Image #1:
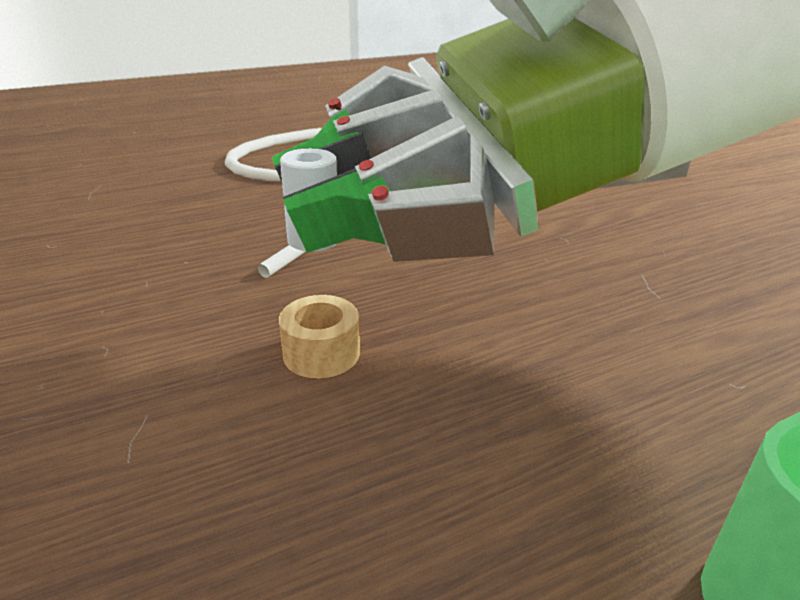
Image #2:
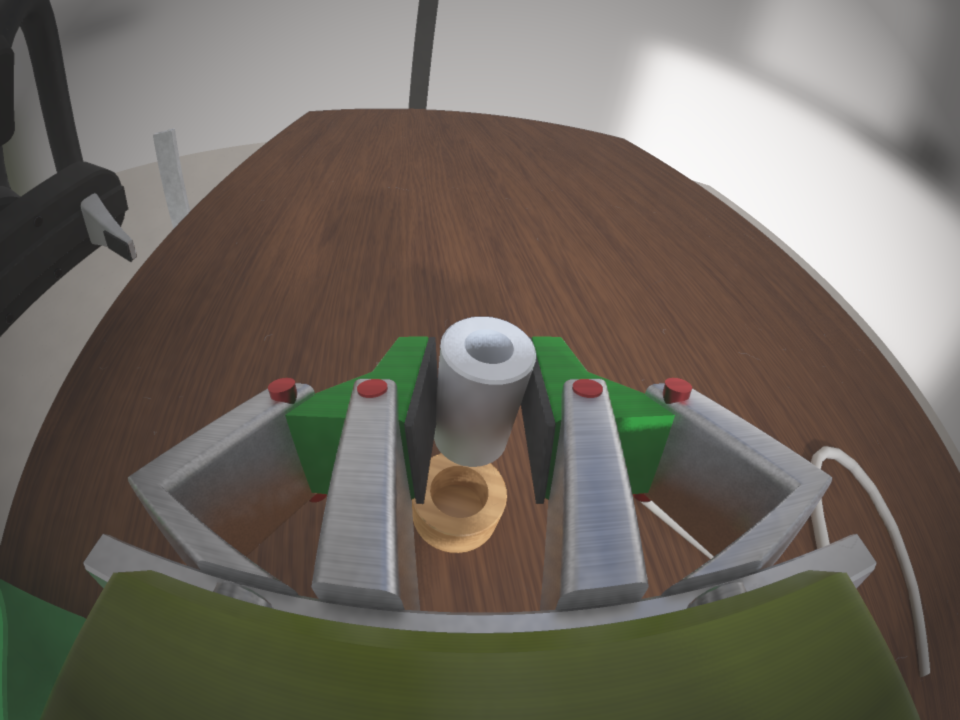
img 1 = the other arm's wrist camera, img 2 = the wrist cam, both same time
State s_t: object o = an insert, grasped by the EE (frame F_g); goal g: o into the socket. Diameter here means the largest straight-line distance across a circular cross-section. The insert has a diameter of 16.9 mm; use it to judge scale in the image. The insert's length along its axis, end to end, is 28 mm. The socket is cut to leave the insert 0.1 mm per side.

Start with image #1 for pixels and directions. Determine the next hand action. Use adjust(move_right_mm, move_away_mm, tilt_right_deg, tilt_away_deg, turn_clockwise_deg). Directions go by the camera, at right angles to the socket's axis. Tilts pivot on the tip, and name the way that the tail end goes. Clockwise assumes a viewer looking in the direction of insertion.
adjust(0.0, 0.1, 0, 0, 0)
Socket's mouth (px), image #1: (318, 315)
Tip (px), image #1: (313, 239)
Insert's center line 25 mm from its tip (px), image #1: (308, 166)
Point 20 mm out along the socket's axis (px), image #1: (315, 266)
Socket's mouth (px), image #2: (459, 491)
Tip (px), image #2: (470, 434)
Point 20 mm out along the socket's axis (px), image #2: (466, 457)
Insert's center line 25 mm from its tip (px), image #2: (486, 357)
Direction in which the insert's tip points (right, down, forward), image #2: [-0.13, 0.70, 0.71]
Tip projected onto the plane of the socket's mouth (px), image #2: (459, 491)
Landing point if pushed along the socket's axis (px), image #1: (319, 315)
